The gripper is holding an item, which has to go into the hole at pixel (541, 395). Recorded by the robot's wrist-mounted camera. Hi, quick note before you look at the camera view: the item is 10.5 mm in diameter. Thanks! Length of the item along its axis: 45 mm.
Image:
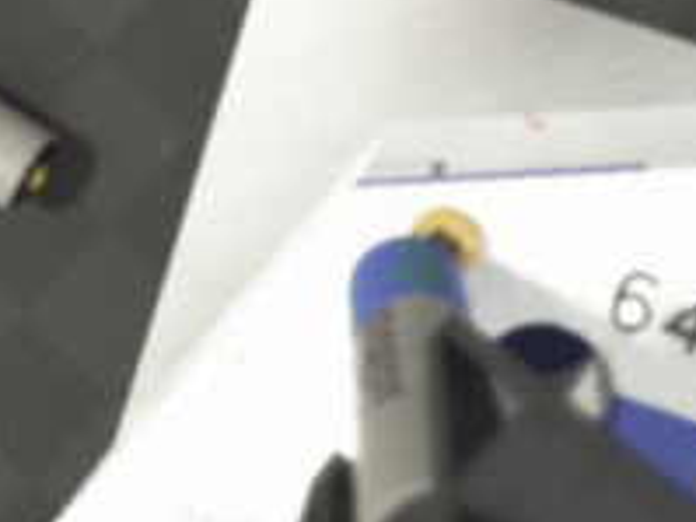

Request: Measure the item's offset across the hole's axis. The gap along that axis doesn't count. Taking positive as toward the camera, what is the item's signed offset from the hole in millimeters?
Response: +8.8 mm
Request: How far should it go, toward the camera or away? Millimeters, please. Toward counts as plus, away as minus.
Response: -8.8 mm
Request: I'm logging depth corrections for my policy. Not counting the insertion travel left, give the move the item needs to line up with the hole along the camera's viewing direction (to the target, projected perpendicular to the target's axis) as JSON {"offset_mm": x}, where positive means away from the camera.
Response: {"offset_mm": 8.8}
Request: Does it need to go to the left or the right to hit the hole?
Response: right
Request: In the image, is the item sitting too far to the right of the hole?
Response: No
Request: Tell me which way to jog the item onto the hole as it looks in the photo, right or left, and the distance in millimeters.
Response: Right, 13.6 millimeters
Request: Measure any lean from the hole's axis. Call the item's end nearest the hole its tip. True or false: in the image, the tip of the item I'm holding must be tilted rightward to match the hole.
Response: True
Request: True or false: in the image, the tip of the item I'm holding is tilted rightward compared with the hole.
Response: False
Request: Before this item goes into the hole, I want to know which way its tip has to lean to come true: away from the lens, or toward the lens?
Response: Away from the lens
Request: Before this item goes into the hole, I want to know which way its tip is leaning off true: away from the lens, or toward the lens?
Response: Toward the lens
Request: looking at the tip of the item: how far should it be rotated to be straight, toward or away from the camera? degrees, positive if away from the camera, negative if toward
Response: +5.2°
